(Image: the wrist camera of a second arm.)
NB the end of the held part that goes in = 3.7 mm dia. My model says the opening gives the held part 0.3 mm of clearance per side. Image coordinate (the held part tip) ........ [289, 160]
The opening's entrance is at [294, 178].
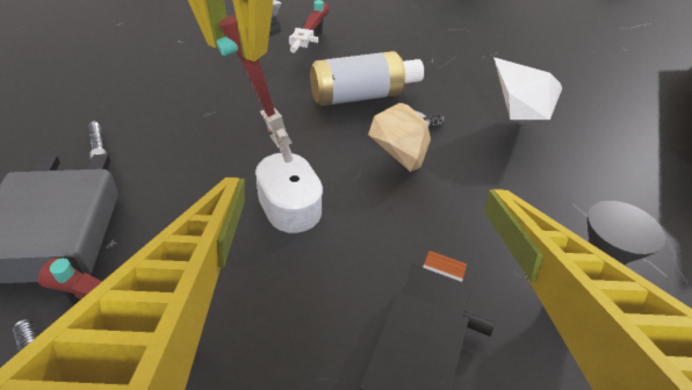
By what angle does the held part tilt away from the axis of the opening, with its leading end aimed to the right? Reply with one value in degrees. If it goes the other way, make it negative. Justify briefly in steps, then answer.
Leading end at [289, 160]
50 mm back along its center line: [241, 39]
If it were straight, that would be at [284, 41]
The difference has a component of 44.0 px to the left
At about 3.13 px/mm, that's 44.0 / 3.13 = 14.1 mm
Its top leans asin(14.1 / 50) = 16° that way, so its leading end points to the right
Answer: 16

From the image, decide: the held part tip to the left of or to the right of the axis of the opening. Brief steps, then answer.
Leading end at [289, 160], opening at [294, 178]
Gap along the axis ≈ 9.4 mm
Pushed straight in, it lands at [289, 177]
Its miss has a component of 4.7 px to the left
Scale that way ≈ 2.51 px/mm
Offset = 4.7 / 2.51 = 1.9 mm
Answer: Left

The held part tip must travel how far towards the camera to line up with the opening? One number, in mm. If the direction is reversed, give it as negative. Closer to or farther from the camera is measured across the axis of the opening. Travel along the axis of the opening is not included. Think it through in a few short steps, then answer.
Leading end at [289, 160], opening at [294, 178]
Gap along the axis ≈ 9.4 mm
Pushed straight in, it lands at [289, 177]
Its miss has a component of 1.2 px further from the camera
Scale that way ≈ 1.74 px/mm
Offset = 1.2 / 1.74 = 0.7 mm
Answer: 0.7

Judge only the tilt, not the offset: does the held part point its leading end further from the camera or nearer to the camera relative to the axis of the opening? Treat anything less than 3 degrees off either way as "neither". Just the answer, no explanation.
Nearer
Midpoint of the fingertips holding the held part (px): [237, 48]
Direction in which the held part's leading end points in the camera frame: [0.29, 0.78, 0.55]
